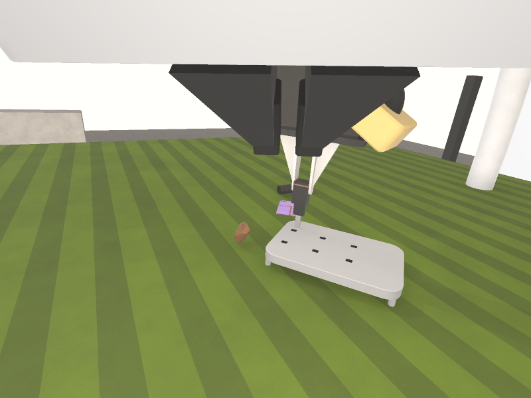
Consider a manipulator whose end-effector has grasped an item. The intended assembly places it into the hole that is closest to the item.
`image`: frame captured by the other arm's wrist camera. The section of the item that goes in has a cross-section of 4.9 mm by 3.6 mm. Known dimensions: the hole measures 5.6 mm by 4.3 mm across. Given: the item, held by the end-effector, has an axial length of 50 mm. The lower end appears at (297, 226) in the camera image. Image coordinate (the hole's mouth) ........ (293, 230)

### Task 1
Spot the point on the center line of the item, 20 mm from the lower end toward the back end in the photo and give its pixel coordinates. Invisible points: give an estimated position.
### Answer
(299, 209)
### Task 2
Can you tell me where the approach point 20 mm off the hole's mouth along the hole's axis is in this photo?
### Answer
(296, 212)
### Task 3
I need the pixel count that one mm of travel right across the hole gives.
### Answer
1.0
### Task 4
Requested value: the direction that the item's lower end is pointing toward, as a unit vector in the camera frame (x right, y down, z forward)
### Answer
[-0.07, 0.92, 0.38]
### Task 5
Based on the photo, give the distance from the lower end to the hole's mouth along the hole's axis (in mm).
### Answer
0.2
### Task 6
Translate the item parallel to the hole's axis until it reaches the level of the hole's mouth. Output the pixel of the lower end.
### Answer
(297, 227)
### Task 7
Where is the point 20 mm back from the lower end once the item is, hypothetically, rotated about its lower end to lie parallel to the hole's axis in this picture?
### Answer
(299, 209)
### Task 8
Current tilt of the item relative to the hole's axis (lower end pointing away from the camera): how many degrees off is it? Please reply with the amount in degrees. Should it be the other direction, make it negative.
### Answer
0
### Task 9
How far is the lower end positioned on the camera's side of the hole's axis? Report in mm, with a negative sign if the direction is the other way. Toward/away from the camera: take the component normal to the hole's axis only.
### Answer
-8.0
